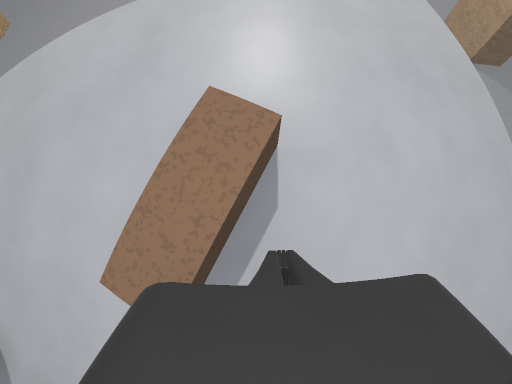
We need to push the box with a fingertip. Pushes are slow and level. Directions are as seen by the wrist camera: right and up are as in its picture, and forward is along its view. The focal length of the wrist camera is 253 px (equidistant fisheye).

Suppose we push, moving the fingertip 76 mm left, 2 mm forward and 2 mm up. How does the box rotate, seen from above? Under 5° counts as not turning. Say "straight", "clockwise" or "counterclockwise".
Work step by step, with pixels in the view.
The push goes from (280, 258) to (146, 250).
In the view, it goes mostly left.
The center of mass is at (194, 206). Projected to the push's height, it's at (198, 208).
The push's line passes below the center of mass.
Pushing left, below the center of mass, turns it clockwise.
Answer: clockwise
